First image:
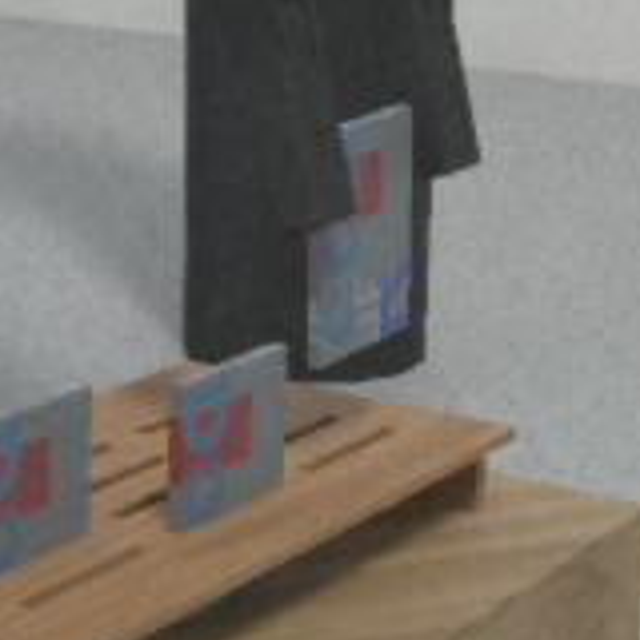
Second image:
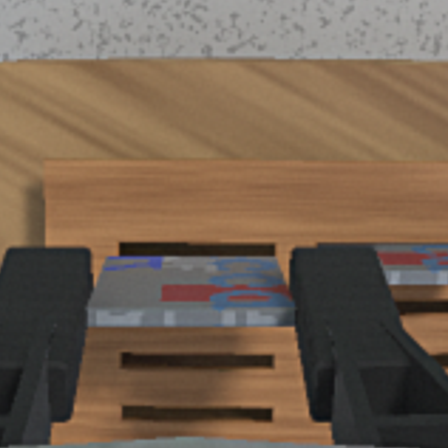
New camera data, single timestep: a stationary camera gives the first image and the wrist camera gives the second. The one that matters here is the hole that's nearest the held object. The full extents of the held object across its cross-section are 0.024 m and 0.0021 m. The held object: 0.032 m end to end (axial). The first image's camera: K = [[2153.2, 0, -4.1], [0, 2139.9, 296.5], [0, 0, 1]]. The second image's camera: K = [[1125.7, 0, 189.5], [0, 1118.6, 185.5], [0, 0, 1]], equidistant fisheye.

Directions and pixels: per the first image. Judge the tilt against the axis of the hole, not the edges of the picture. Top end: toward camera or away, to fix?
away
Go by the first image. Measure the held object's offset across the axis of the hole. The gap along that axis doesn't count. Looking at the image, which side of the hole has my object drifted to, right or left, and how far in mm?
Right, 1.0 mm
